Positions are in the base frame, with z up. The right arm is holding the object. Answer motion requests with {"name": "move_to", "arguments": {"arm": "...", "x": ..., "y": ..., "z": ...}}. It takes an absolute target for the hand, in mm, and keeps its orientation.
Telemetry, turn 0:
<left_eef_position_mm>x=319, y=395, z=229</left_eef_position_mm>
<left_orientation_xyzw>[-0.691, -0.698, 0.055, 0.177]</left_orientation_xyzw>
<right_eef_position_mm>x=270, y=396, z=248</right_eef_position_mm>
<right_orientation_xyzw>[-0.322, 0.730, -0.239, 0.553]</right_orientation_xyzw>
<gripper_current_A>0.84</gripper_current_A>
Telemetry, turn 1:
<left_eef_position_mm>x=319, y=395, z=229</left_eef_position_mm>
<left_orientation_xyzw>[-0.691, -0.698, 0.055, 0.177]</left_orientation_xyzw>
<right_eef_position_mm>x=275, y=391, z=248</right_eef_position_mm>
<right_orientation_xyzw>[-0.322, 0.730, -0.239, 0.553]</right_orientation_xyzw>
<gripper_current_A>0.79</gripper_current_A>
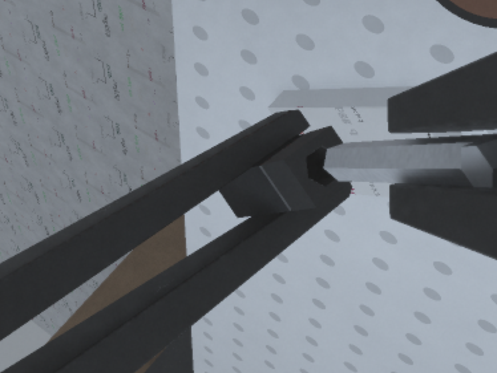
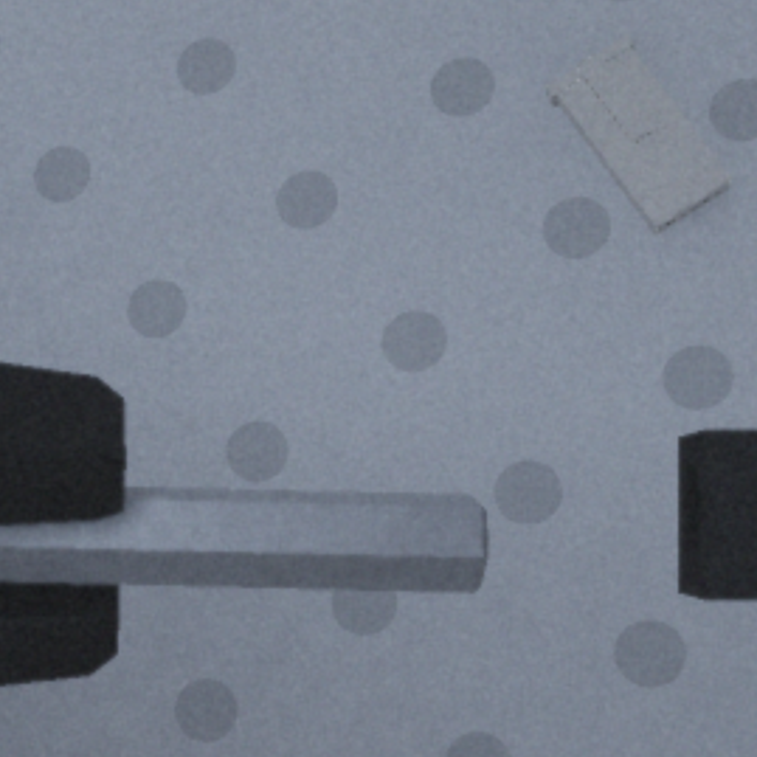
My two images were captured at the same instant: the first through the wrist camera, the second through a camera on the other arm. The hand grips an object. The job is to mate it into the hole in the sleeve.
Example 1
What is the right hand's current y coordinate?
391 mm
